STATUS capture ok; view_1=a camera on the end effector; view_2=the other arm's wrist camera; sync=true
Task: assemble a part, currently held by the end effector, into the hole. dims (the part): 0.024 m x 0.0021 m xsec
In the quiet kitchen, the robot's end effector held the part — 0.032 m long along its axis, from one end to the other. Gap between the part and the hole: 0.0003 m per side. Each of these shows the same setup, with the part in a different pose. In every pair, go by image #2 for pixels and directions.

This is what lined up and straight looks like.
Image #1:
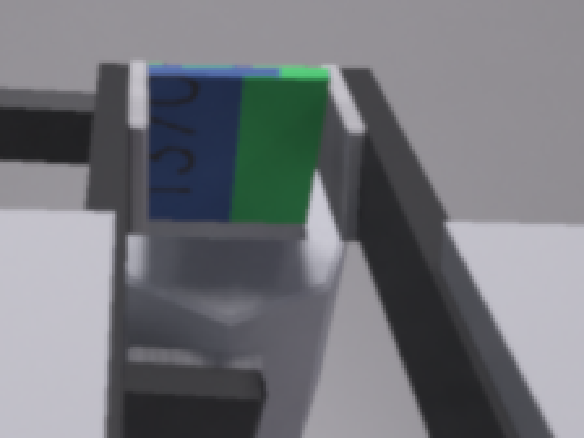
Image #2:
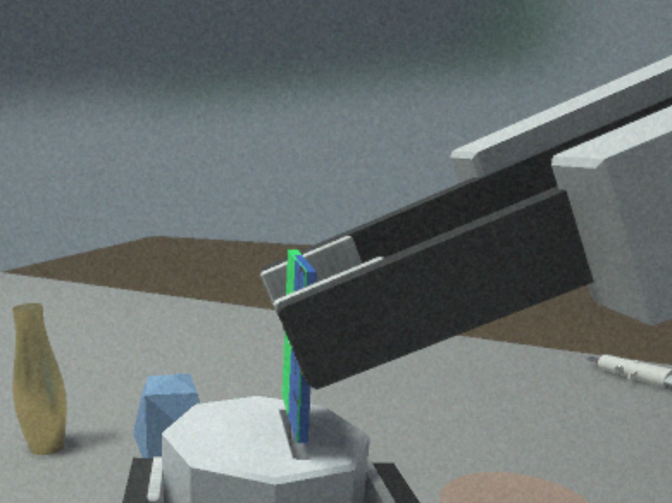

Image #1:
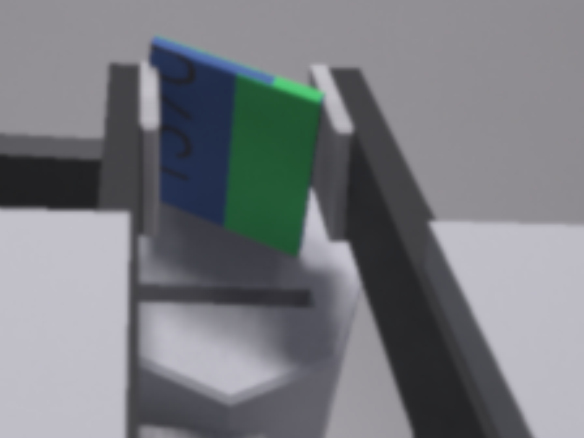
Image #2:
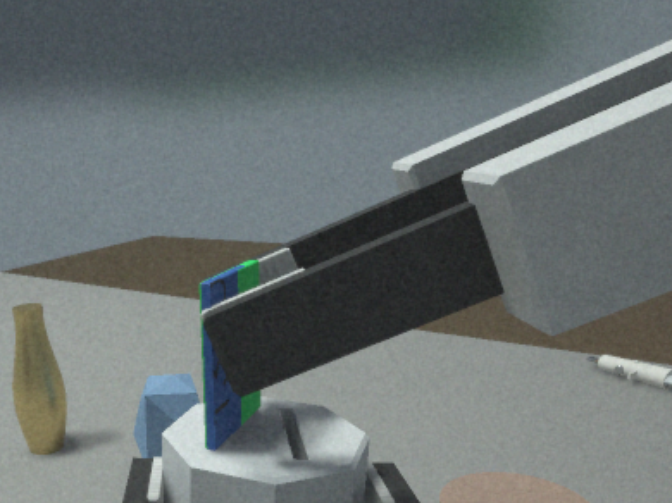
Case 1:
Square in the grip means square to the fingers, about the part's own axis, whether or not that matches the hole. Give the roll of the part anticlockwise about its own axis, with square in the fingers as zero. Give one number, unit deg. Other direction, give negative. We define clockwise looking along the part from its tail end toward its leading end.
-25.3

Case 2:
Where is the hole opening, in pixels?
x=293, y=431
